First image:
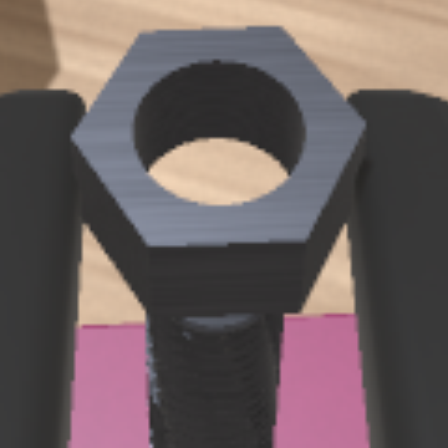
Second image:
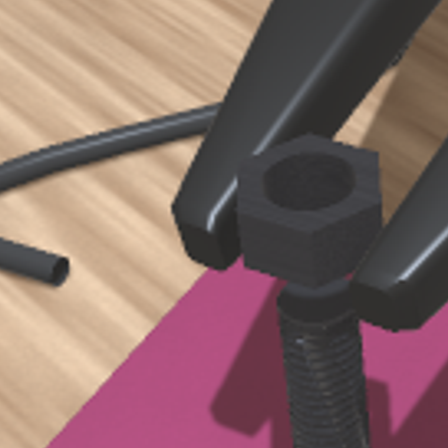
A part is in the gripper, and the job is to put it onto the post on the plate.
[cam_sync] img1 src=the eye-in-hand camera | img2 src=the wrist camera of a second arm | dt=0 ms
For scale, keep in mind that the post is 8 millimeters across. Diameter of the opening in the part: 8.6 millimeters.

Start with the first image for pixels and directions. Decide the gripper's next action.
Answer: Shift the part 0.6 mm away from the camera. Then guide it straight on.
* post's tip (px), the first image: [215, 265]
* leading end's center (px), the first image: [217, 207]
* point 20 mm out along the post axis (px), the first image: [219, 36]
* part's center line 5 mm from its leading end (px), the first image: [218, 151]
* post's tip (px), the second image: [317, 296]
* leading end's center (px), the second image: [314, 239]
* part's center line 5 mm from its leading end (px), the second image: [310, 196]
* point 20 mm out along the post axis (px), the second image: [299, 125]
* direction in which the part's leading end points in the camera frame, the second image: [0.00, 0.79, 0.61]
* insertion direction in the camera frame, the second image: [0.00, 0.79, 0.61]
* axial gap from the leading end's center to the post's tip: 6.6 mm
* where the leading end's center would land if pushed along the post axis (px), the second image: [320, 292]
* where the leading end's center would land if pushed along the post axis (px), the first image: [216, 275]
